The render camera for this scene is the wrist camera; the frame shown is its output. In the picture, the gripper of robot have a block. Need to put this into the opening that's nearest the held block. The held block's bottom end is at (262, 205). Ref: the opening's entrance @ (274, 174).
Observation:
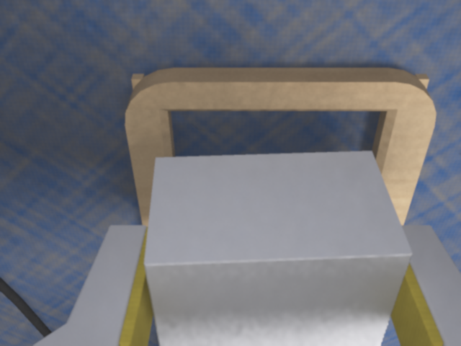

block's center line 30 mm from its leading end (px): (273, 298)
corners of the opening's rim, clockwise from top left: (166, 115), (388, 115), (363, 223), (178, 223)
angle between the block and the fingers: 10 degrees
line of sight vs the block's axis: 45 degrees
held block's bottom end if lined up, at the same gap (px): (276, 207)
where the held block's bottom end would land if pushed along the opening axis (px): (260, 172)
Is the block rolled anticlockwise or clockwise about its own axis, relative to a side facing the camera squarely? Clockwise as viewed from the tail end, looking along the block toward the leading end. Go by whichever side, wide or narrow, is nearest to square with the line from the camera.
clockwise
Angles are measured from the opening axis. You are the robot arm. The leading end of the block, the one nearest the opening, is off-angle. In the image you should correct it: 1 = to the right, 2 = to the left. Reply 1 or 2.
1
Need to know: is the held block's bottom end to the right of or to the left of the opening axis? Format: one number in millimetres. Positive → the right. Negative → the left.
-4
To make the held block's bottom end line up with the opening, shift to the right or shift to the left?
right
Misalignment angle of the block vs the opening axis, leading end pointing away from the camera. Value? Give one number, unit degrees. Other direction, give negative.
0
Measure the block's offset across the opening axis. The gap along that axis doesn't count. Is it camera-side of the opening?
Yes.
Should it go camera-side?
No.
